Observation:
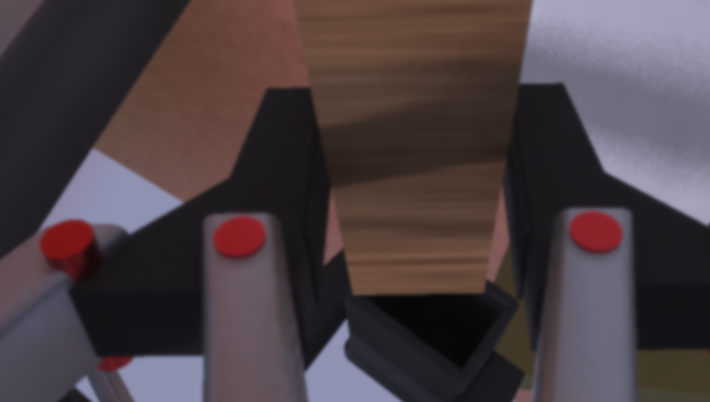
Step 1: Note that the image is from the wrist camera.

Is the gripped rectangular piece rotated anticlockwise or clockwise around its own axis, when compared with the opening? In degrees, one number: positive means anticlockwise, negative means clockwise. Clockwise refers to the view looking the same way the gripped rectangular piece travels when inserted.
37

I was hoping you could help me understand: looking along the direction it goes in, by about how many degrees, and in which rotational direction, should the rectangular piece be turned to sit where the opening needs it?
37° clockwise

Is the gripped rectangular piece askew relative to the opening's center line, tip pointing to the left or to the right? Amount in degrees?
3° right

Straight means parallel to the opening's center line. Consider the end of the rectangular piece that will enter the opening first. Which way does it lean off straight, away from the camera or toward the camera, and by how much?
Toward the camera, 4°

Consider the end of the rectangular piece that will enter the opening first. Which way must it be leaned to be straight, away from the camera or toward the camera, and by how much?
Away from the camera, 4°

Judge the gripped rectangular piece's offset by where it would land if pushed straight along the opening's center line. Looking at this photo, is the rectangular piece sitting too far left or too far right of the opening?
It's sitting too far left.

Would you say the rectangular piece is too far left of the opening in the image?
Yes
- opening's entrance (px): (431, 297)
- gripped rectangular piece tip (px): (417, 260)
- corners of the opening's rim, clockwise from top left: (402, 231), (506, 305), (462, 369), (356, 290)
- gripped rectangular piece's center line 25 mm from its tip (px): (416, 183)
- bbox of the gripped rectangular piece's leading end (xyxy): [353, 227, 483, 294]
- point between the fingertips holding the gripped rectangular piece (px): (415, 118)
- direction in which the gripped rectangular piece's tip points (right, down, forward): [0.02, 0.54, 0.84]
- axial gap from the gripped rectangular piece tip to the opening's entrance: 19 mm
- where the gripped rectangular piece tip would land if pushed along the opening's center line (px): (413, 295)
